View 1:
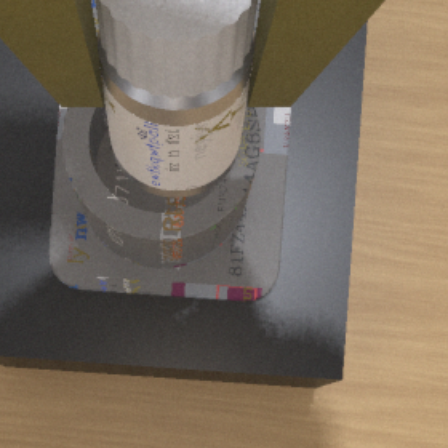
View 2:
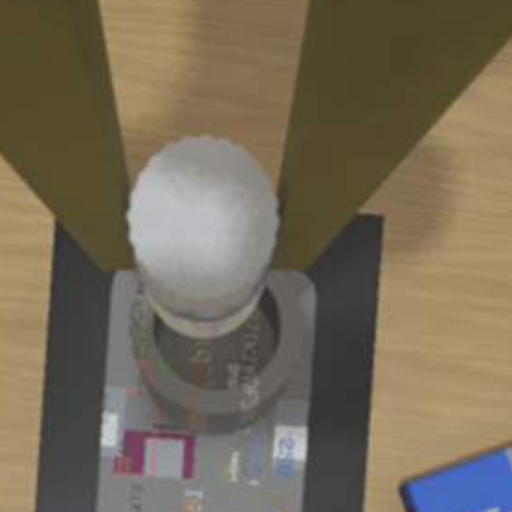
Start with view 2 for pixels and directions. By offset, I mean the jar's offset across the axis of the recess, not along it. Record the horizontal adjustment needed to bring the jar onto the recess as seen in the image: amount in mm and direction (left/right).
3 mm right
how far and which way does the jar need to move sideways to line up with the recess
3 mm right
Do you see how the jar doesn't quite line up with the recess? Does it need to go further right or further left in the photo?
It needs to go further right.
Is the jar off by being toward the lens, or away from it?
Away from the lens, 6 mm.
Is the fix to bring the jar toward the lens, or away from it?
Toward the lens, 6 mm.
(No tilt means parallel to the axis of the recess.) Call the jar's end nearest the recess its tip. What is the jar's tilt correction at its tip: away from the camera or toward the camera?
The tip needs 11.4° toward the camera.
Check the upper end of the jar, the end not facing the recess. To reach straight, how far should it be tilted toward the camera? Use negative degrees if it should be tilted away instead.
-11.4°
